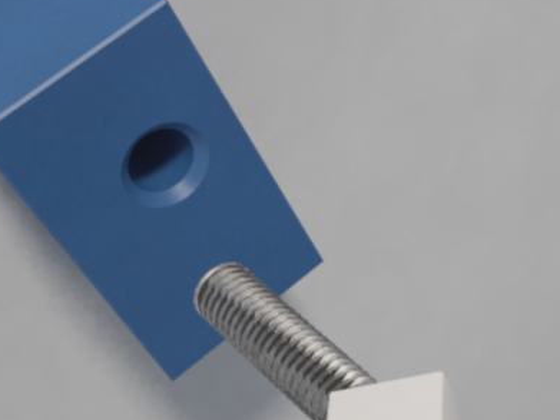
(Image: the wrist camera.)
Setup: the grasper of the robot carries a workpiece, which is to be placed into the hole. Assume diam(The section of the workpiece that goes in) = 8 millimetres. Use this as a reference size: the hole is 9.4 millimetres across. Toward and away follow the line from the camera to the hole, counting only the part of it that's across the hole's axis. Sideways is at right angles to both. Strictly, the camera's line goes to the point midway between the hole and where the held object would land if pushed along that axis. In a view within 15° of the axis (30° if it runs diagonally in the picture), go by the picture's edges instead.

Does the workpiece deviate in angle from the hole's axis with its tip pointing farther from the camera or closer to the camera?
closer
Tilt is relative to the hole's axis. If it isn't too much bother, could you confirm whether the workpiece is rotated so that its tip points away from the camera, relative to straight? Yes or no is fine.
No
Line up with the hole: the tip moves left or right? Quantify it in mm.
6 mm right
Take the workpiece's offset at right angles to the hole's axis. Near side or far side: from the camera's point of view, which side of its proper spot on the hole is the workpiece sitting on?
Far side
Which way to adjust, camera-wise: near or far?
Near.
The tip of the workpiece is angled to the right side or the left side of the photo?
It is angled to the left side.
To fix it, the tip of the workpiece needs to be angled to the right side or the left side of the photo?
It needs to be angled to the right side.
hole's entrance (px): (166, 165)
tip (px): (220, 289)
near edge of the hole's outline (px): (145, 143)
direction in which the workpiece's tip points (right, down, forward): [-0.64, -0.43, 0.64]
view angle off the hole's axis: 35.9°
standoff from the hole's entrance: 20 mm
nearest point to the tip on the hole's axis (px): (235, 235)
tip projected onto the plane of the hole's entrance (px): (153, 216)
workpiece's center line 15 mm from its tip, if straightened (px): (280, 354)
